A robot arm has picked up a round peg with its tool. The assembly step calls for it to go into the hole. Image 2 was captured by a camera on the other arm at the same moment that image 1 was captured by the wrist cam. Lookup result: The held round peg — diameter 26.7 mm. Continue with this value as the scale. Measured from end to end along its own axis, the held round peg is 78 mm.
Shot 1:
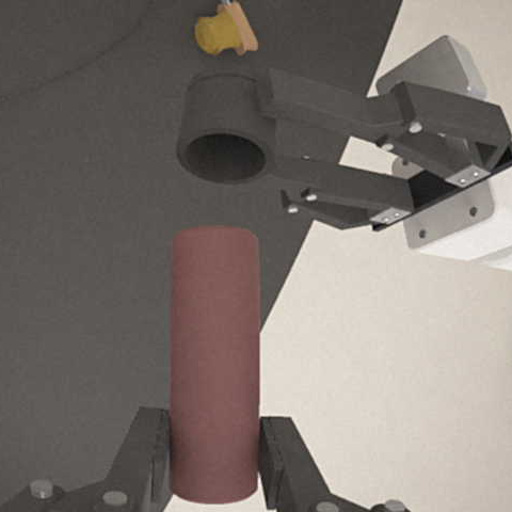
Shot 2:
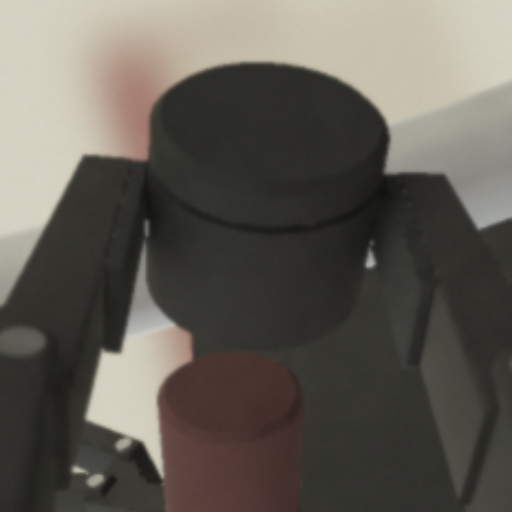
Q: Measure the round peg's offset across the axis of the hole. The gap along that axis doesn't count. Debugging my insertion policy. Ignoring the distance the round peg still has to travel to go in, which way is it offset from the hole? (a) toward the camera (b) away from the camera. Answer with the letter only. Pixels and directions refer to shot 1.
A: a

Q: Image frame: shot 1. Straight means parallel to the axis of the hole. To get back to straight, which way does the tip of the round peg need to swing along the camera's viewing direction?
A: Away from the camera

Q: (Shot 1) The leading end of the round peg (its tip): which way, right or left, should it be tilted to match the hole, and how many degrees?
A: Right, 7°
